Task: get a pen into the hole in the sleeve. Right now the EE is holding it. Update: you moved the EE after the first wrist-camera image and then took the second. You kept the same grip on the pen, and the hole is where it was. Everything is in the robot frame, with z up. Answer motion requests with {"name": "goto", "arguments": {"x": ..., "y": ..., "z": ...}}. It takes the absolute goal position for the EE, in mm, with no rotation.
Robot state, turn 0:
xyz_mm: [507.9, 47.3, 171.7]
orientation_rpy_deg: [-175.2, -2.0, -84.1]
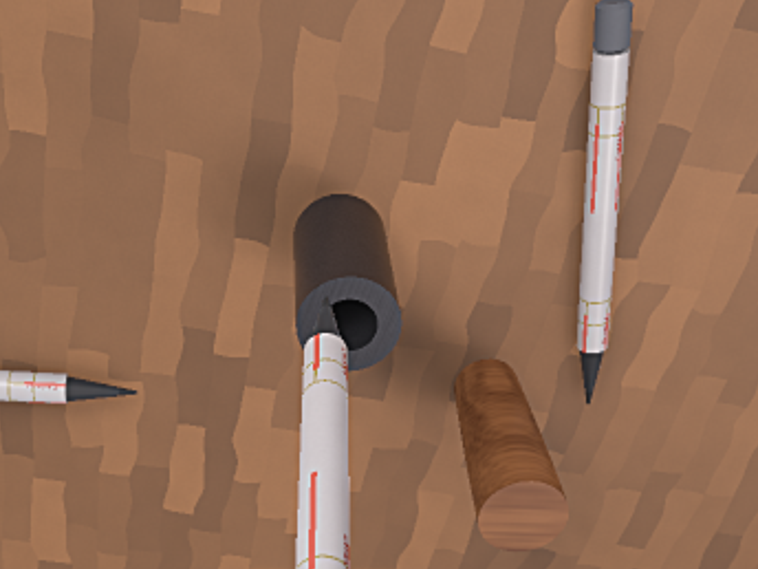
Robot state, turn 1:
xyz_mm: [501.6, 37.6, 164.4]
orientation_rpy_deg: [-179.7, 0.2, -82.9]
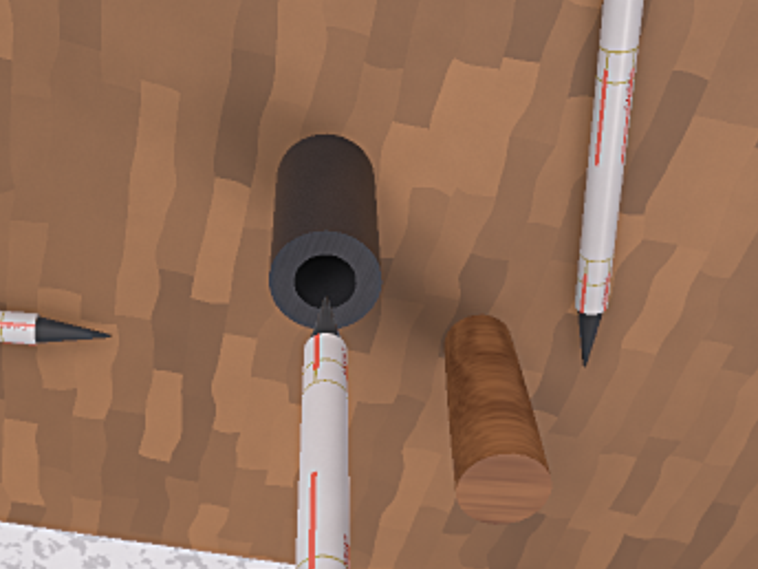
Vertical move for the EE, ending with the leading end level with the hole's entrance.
{"name": "goto", "arguments": {"x": 501.6, "y": 37.6, "z": 156.6}}
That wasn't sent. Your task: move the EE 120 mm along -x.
{"name": "goto", "arguments": {"x": 381.6, "y": 37.6, "z": 164.4}}
